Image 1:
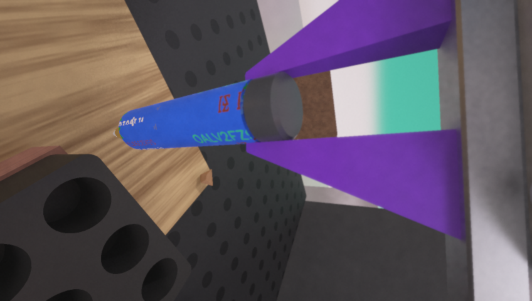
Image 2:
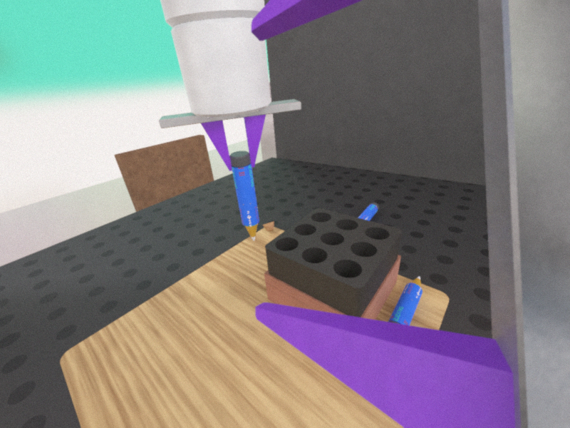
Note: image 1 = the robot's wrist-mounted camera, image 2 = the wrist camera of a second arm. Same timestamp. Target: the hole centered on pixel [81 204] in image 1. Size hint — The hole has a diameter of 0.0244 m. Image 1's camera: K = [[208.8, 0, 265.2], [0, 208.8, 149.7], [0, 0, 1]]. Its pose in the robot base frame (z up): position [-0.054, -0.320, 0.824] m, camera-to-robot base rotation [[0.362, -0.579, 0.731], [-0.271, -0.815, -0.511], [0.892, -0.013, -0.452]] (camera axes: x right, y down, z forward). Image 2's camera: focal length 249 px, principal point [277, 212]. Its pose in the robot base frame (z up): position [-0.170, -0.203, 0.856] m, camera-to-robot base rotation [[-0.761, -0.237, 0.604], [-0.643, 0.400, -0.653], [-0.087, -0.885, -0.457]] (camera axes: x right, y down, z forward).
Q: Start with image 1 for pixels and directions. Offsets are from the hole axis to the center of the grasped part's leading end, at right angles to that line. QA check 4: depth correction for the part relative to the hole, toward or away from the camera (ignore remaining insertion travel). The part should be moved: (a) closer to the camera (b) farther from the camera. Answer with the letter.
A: a
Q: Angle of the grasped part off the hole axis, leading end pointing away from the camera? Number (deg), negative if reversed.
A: 5
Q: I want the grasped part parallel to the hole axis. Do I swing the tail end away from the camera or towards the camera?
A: Away
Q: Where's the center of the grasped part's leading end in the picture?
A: [114, 133]
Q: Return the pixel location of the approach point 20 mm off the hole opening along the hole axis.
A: [105, 209]
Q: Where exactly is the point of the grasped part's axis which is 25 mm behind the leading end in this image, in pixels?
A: [142, 129]
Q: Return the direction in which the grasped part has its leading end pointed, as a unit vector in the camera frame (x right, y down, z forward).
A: [-0.85, 0.03, 0.53]
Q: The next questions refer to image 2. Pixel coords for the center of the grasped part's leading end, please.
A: [253, 240]
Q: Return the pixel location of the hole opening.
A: [286, 244]
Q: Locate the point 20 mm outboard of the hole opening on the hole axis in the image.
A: [285, 227]
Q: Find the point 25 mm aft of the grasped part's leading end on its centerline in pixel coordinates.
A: [250, 220]
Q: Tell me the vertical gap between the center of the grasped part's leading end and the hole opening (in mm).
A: 6.0
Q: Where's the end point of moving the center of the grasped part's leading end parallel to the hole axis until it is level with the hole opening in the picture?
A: [254, 244]
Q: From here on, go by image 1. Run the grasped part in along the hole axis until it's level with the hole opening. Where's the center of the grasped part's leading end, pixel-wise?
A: [108, 134]
